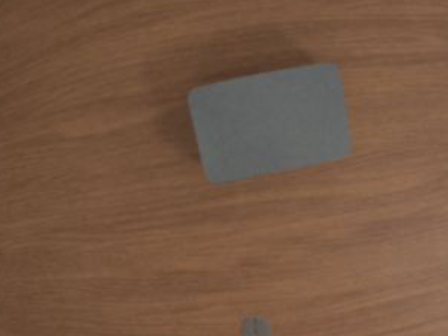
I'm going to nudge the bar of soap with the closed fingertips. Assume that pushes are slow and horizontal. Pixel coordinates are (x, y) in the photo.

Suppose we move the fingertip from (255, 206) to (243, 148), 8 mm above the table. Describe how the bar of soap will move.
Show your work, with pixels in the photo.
In the photo, it goes mostly up.
The center of mass is at (270, 120).
The push's line passes left of the center of mass.
Pushing up, left of the center of mass, turns it clockwise.
Answer: It slides, and turns clockwise by about 20° (seen from above).
